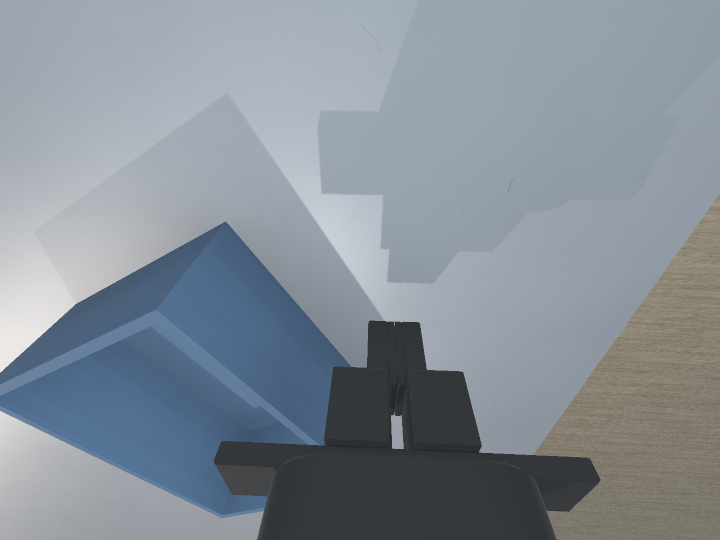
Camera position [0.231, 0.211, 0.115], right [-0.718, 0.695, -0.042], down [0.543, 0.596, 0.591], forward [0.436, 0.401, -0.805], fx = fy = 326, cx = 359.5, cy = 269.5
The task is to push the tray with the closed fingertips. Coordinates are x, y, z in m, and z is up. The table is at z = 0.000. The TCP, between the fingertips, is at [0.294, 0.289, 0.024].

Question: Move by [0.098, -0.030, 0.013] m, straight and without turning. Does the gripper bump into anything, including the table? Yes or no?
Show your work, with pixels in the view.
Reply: Path of the gripper's tip: [392, 337] to [192, 421]
Height above the table: 0.024 m to 0.037 m
After 0.018 m, a finger hits the tray at [294, 424].
Answer: Yes

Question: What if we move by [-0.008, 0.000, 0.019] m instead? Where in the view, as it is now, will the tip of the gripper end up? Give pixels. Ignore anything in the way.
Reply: [412, 367]

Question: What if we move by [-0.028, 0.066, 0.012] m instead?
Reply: [548, 410]
